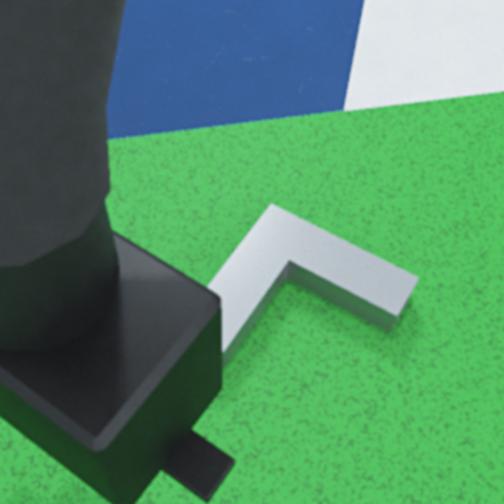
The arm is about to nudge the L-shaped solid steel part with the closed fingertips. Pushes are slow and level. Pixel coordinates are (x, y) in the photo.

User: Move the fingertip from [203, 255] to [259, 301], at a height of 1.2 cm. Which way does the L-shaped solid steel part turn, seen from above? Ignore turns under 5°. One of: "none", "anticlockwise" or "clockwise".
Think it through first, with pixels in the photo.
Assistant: In the photo, it goes mostly right.
The center of mass is at [288, 282].
The push's line passes below the center of mass.
Pushing right, below the center of mass, turns it counterclockwise.
Answer: anticlockwise
